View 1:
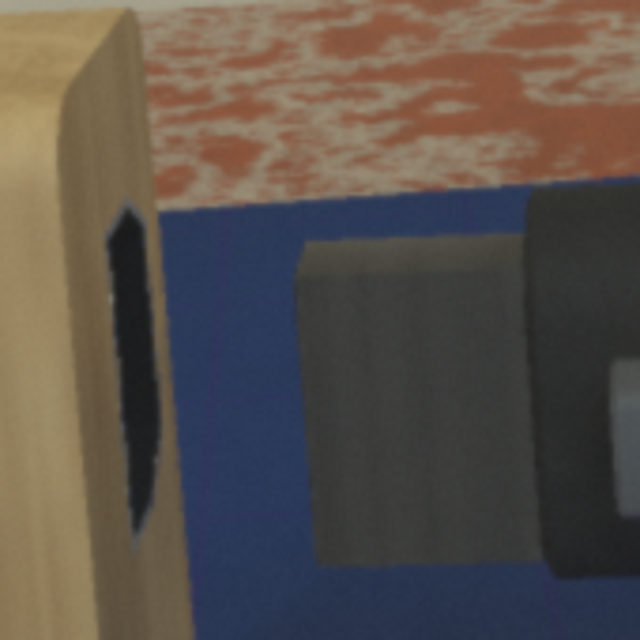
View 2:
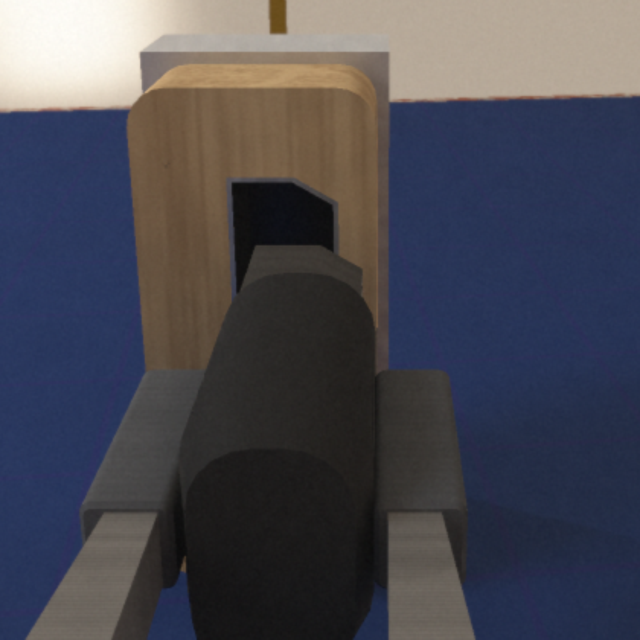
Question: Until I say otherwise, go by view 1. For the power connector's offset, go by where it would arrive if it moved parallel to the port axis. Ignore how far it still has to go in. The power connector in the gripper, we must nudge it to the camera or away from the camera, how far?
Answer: To the camera, 6.2 mm.

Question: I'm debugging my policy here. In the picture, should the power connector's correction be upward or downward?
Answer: Upward
